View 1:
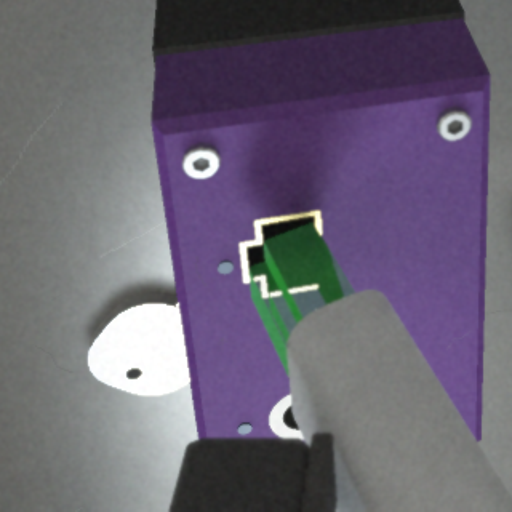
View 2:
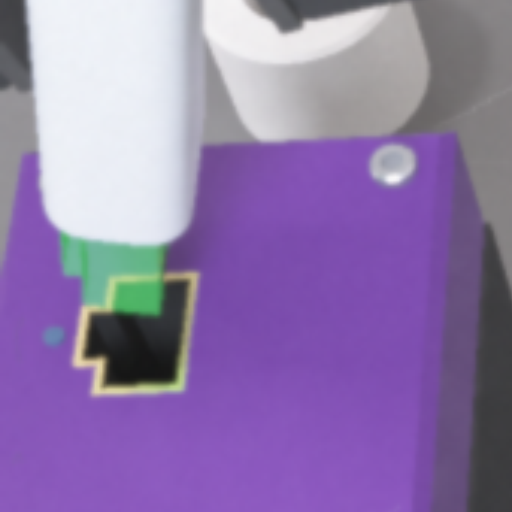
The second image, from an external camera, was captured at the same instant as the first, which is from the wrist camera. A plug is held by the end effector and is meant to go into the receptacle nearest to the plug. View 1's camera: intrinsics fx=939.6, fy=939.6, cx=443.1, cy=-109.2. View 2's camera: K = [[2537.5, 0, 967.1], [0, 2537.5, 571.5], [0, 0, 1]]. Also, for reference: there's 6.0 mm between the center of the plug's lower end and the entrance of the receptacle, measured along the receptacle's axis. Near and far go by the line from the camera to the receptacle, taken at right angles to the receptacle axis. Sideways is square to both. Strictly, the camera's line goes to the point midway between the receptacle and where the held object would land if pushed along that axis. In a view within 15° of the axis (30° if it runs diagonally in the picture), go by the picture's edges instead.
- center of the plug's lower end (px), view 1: (290, 265)
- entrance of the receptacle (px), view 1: (290, 254)
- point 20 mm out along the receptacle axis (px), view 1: (305, 381)
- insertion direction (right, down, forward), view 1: [-0.23, -0.39, 0.89]
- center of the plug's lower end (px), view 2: (129, 260)
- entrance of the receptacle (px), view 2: (146, 333)
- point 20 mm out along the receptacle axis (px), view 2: (77, 203)
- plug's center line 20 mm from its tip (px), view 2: (124, 128)
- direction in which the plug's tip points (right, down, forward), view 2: [-0.26, 0.47, 0.85]
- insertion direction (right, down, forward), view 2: [0.02, 0.49, 0.87]
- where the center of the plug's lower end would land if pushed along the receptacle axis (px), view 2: (148, 298)
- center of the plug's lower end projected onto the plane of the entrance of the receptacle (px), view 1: (287, 231)
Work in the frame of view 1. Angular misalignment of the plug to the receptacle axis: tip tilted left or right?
left
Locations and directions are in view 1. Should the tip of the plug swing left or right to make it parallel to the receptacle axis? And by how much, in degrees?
16° right
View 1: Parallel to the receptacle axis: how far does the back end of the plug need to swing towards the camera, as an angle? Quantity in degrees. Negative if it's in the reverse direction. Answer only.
1
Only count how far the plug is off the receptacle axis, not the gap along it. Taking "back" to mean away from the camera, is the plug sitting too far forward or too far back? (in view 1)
too far forward
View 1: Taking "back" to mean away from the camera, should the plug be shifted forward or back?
back
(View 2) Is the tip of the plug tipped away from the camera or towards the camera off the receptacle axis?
away
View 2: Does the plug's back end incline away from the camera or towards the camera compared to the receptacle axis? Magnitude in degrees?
9° towards
